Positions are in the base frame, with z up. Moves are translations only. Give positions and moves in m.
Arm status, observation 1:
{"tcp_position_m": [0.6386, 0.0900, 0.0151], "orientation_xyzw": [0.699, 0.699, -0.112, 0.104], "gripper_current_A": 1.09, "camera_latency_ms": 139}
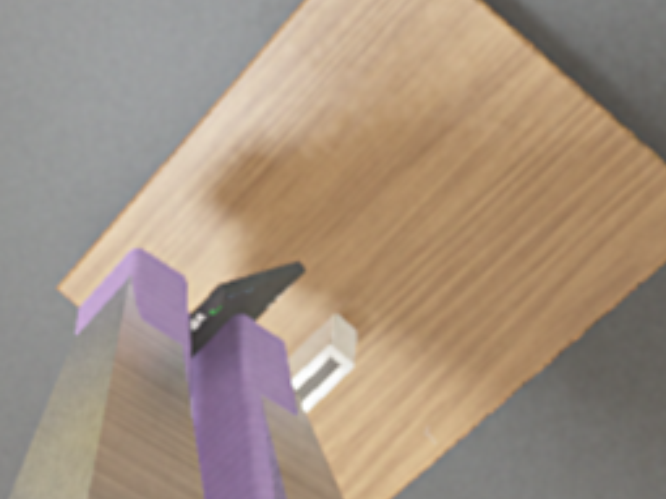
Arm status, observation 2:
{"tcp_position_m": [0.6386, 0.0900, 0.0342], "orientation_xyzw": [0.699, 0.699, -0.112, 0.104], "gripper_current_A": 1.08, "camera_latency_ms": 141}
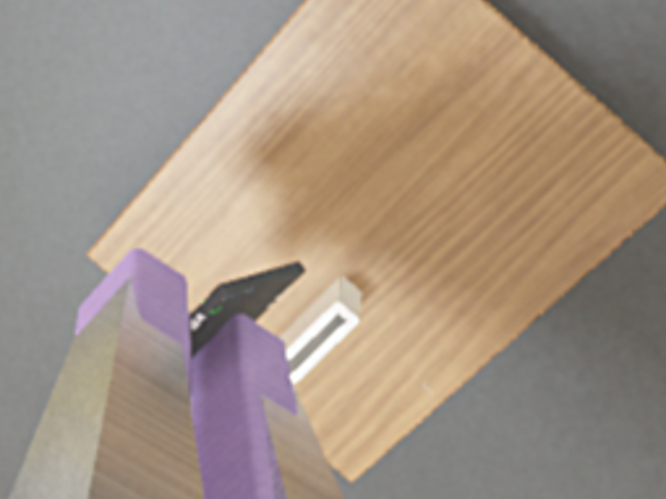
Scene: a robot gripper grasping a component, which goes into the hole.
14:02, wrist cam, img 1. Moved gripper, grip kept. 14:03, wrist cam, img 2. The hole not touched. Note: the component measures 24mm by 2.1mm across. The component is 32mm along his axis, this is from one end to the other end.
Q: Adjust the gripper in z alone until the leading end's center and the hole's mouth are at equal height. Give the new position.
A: [0.6386, 0.0900, 0.0100]
